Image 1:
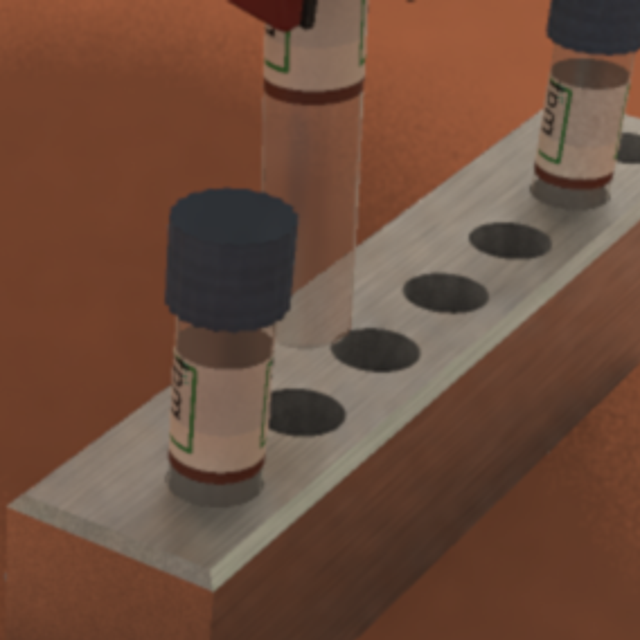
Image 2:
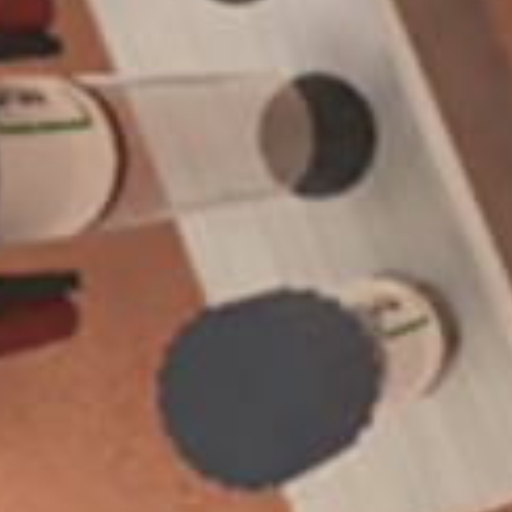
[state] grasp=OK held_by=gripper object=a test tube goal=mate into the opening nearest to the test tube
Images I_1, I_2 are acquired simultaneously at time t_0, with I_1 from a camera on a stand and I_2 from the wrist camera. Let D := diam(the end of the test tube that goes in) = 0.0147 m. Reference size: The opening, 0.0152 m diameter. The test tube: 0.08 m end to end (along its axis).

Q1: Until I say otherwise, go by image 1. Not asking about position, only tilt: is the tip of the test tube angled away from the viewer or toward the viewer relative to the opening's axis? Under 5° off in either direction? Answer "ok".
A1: ok
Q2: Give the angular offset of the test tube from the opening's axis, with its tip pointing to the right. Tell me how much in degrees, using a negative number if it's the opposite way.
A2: 3
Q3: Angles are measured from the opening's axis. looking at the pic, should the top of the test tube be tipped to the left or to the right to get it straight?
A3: right
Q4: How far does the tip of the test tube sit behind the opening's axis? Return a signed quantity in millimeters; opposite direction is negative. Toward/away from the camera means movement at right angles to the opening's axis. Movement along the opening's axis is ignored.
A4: 1.3
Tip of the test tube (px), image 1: (304,330)
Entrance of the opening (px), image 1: (298,412)
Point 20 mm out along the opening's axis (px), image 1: (309,301)
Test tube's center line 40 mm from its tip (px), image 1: (313,83)
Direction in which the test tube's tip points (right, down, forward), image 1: [0.04, 0.82, 0.57]
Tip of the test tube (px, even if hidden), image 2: (258,136)
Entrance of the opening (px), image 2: (316,136)
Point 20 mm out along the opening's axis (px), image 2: (247,142)
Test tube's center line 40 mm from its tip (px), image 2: (56,157)
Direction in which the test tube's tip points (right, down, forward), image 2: [0.51, -0.10, 0.86]
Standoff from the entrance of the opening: 14.3 mm
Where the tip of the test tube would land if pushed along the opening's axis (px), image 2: (307,132)
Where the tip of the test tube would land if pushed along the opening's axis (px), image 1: (296,408)
